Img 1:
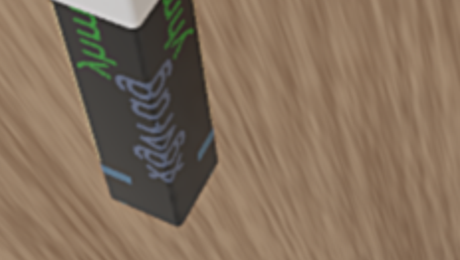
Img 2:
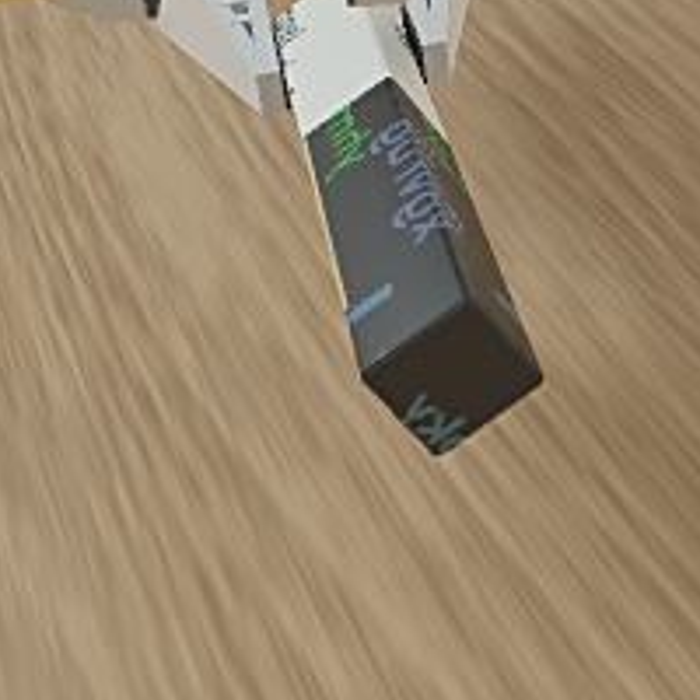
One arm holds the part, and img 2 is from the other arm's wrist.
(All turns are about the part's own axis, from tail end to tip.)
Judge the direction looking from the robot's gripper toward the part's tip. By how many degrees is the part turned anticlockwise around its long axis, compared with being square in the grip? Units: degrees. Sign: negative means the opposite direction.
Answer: -28

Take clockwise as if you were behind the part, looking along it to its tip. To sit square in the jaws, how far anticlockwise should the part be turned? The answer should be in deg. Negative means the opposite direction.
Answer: +28
